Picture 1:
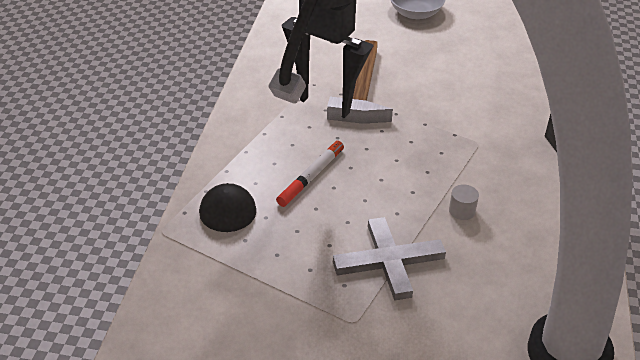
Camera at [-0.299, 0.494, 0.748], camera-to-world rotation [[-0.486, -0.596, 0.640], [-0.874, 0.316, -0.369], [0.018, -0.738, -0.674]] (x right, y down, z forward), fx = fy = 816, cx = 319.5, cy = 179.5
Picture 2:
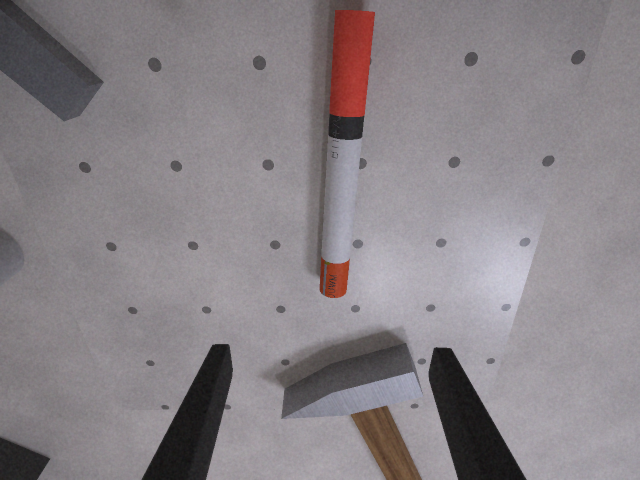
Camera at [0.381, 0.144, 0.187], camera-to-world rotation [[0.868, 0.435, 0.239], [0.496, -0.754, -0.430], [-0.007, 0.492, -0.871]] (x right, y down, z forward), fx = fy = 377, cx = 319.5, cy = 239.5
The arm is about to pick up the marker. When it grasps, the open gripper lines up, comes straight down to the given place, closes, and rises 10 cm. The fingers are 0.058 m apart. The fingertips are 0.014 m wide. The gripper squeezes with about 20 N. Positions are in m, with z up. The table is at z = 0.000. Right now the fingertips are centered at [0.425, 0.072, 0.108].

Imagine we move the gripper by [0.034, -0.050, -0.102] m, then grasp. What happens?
The fingers miss it, and close on air.

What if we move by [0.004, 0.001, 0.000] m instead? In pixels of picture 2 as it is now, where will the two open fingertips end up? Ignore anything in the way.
[246, 361] and [444, 364]

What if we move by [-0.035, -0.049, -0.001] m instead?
[72, 411] and [250, 413]

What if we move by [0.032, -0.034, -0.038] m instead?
[285, 366] and [418, 368]

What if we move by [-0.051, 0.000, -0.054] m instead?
[139, 202] and [290, 204]

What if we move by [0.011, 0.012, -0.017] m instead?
[288, 307] and [468, 310]

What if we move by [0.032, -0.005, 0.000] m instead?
[319, 403] and [502, 406]

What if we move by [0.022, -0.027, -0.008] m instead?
[264, 412] and [428, 414]

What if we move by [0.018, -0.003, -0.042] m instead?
[291, 298] and [436, 301]
